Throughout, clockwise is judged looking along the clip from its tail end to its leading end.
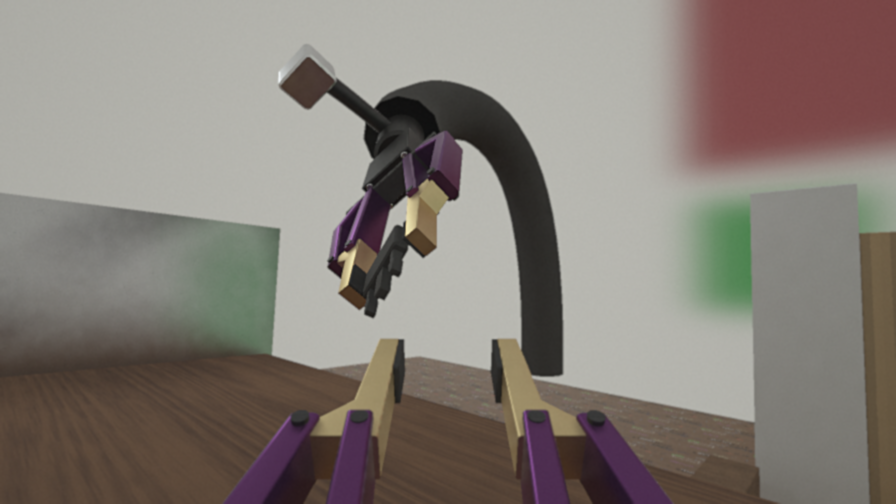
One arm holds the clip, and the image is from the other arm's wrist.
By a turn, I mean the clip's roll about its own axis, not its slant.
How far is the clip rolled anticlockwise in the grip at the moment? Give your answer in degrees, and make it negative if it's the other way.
-18
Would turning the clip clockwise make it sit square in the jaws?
No
